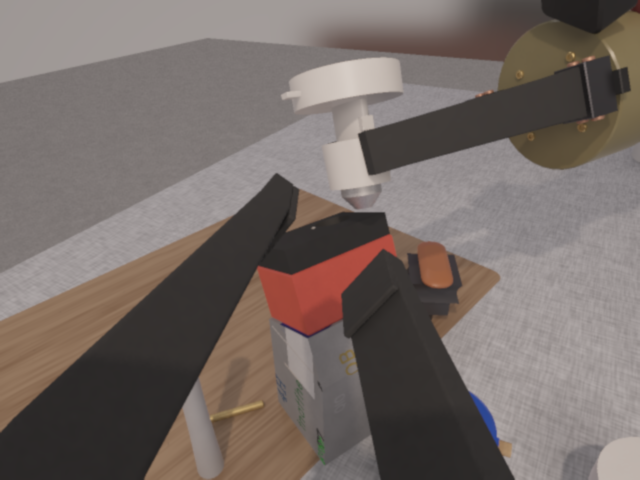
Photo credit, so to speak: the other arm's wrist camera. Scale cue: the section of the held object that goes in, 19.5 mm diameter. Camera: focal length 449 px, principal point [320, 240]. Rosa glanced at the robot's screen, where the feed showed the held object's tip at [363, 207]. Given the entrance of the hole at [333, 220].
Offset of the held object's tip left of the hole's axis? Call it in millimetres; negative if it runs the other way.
-17
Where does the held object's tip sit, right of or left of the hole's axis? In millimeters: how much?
Right, 17 mm
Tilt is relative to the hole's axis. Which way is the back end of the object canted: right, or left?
It's canted right.
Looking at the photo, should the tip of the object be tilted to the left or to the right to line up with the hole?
To the right.
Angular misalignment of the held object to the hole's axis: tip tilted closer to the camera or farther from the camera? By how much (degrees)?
Closer, 2°
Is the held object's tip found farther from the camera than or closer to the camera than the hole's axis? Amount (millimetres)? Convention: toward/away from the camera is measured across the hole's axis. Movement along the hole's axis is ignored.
Unclear from this view: probably between 36 mm closer and 22 mm closer. A closer look or another angle would help.
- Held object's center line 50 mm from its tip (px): [347, 101]
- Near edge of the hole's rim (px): [333, 224]
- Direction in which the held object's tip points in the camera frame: [0.16, 0.97, 0.17]
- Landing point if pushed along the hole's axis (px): [367, 224]
